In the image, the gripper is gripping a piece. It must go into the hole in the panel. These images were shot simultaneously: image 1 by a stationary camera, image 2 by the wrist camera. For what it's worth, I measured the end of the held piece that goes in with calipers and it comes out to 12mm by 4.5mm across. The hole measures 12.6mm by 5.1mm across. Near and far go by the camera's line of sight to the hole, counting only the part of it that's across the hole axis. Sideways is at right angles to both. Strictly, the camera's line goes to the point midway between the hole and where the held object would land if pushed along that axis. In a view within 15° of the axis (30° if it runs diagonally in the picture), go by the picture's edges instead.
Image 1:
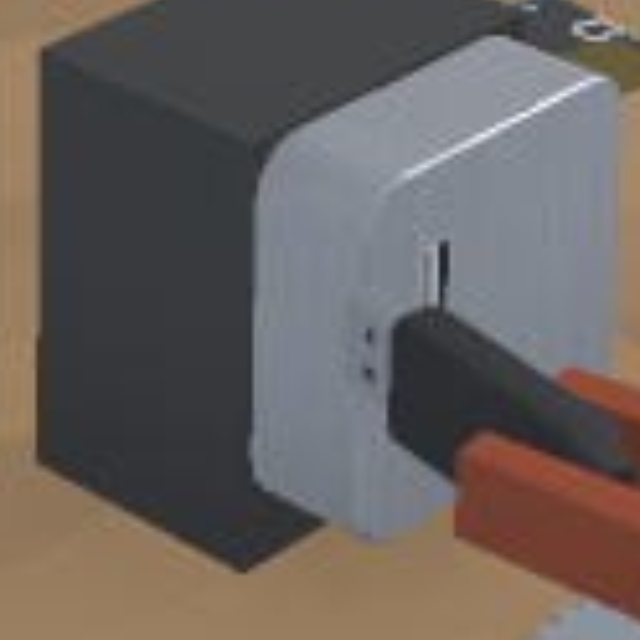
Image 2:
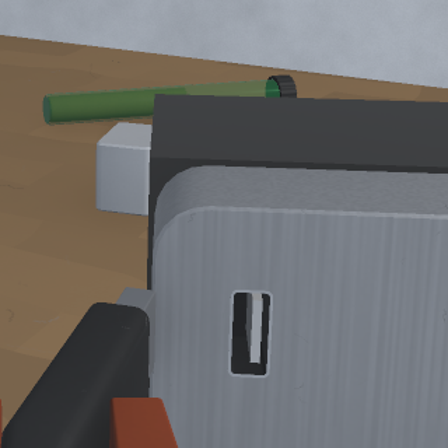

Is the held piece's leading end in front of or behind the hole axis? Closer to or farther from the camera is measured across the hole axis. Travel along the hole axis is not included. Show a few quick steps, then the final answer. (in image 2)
Image 2: tip at [140, 327], hole at [250, 334]
Image 1: tip at [357, 331], hole at [434, 287]
Let g be the gap along the axis, d the offset away from image 2's camera, and s the offset to the right in image 2
s ≈ -15.5 mm
In image 2 it looks -2.4 mm out along the axis: 0.44 g + 0.89 d + 0.09 s = -2.4
In image 1 it looks -6.7 mm out along the axis: 0.83 g + 0.36 d + 0.43 s = -6.7
Solving: g = 0.6 mm, d = -1.4 mm
=> In front
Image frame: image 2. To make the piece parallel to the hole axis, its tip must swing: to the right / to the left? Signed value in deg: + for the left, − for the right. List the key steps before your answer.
Tip at [140, 327]
30 mm back along its center line: [80, 430]
If it were straight, that would be at [131, 439]
The difference has a component of 51.9 px to the left
At about 8.43 px/mm, that's 51.9 / 8.43 = 6.2 mm
Its back end leans asin(6.2 / 30) = 12° that way, so its tip points to the right
=> 12
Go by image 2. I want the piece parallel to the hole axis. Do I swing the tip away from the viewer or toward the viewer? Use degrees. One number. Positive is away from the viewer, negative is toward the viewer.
-1
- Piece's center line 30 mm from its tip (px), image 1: [503, 433]
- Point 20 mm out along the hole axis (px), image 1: [553, 342]
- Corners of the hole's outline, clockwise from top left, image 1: [423, 251], [449, 237], [446, 323], [420, 337]
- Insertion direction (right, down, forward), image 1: [-0.78, -0.21, 0.60]
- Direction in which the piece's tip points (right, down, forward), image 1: [-0.63, -0.23, 0.74]
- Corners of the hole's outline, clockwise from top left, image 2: [233, 292], [270, 293], [266, 375], [230, 373]
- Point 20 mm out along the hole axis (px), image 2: [259, 405]
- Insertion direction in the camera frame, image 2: [0.11, -0.23, 0.97]
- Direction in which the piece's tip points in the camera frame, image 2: [0.32, -0.21, 0.93]
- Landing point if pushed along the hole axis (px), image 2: [140, 325]
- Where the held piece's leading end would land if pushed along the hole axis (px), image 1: [353, 329]
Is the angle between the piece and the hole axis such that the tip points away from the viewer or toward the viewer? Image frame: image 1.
Away
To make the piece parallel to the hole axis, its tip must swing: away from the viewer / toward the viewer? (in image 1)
Toward
